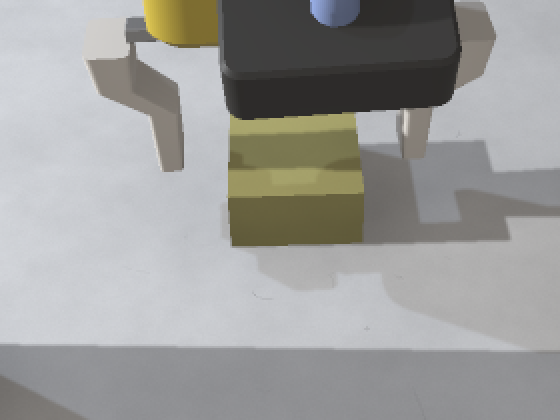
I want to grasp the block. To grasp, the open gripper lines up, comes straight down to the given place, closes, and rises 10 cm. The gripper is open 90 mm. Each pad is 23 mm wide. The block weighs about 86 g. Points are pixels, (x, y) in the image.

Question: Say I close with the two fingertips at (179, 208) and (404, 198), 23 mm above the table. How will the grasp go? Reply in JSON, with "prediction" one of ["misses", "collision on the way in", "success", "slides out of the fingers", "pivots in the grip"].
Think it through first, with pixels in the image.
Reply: Way in: clear.
The fingers overlap it by 4 mm from their tips.
Width at the pads: 54 mm
Once gripped, the pads press on it head-on.
Weight: about 86 g
Center of mass: (294, 170), 28 mm horizontally from the middle of where it's gripped
The pads can hold that.
Answer: {"prediction": "success"}
